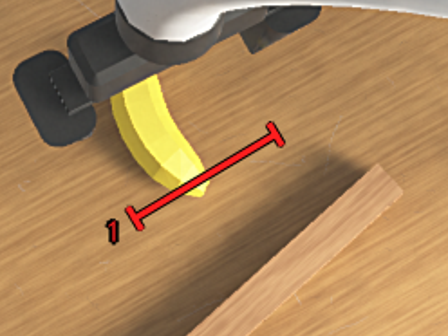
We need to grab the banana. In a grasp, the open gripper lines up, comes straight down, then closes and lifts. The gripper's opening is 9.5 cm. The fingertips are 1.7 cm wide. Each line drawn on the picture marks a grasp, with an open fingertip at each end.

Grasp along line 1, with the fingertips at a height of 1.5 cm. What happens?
It slips out of the fingers as they lift.
